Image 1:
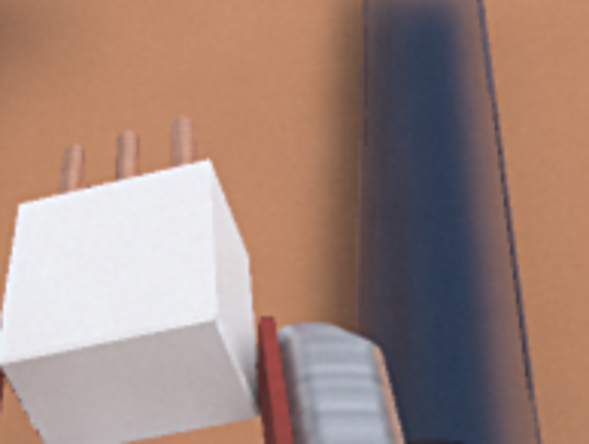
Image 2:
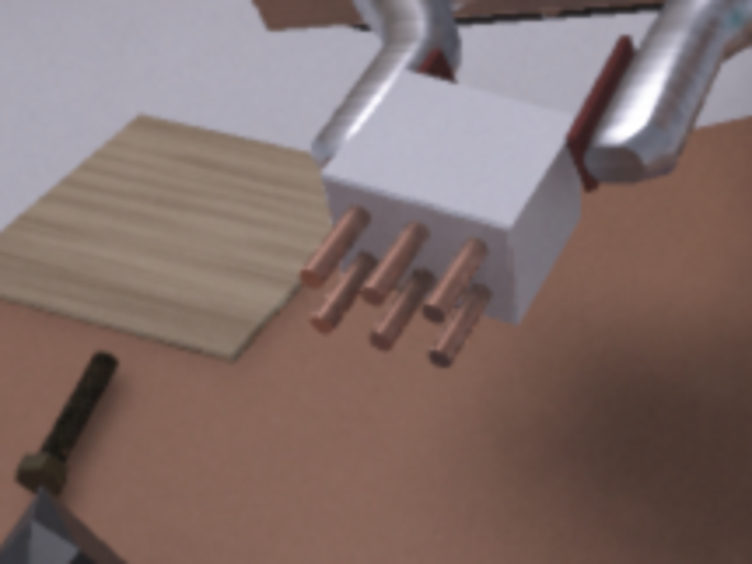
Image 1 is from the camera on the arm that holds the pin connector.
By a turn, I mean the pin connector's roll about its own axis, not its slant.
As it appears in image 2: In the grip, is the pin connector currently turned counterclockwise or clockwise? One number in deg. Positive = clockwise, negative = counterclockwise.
19
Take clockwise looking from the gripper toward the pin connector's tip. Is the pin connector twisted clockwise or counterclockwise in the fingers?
Counterclockwise
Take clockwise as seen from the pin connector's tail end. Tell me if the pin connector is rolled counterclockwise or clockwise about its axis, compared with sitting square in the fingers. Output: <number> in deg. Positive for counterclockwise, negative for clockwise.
19
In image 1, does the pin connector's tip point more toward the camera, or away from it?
Away
